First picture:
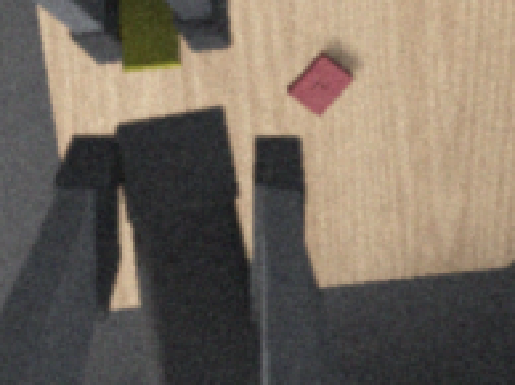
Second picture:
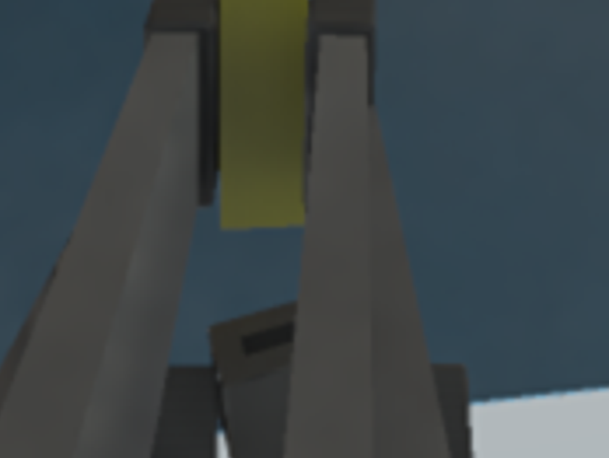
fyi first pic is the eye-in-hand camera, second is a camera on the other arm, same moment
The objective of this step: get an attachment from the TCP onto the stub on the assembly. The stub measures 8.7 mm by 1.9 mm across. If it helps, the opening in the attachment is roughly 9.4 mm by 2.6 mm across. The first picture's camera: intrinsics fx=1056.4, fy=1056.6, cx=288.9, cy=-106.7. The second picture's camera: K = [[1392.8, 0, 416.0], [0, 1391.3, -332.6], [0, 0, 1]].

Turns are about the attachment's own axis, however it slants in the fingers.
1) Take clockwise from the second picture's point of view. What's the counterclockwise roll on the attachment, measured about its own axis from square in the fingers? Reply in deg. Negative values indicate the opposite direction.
9

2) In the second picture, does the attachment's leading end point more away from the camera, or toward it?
Toward

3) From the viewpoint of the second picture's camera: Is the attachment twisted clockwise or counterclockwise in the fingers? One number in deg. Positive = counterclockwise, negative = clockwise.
9
